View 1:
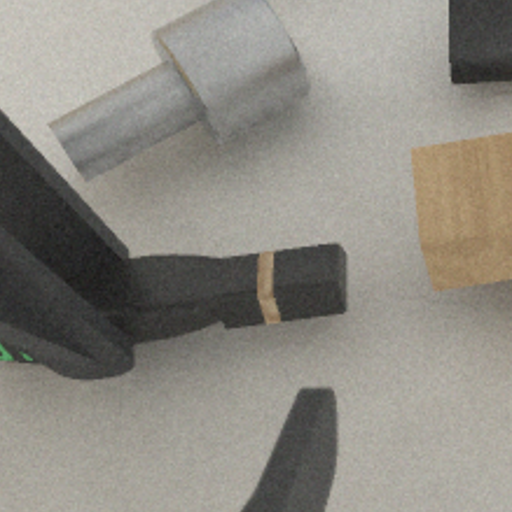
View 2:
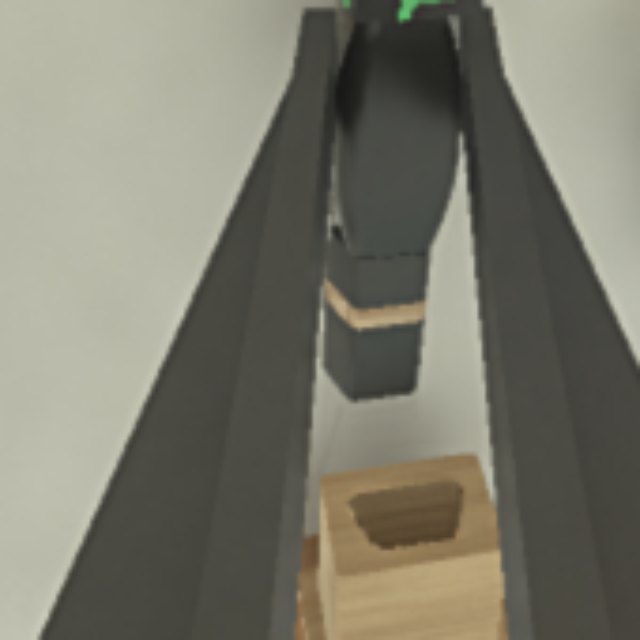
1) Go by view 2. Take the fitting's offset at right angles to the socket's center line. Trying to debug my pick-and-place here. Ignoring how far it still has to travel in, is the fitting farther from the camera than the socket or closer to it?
Farther
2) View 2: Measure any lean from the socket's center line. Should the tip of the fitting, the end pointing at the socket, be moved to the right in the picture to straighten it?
Yes
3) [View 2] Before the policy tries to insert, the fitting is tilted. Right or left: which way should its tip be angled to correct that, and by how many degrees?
Right, 2 degrees
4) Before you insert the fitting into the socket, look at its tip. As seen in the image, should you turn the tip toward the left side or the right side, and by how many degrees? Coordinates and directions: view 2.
The right side, 2 degrees
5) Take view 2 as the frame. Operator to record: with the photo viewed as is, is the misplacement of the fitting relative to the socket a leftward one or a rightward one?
Leftward
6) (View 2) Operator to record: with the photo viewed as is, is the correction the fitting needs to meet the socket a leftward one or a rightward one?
Rightward
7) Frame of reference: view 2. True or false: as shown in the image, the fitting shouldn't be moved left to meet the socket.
True
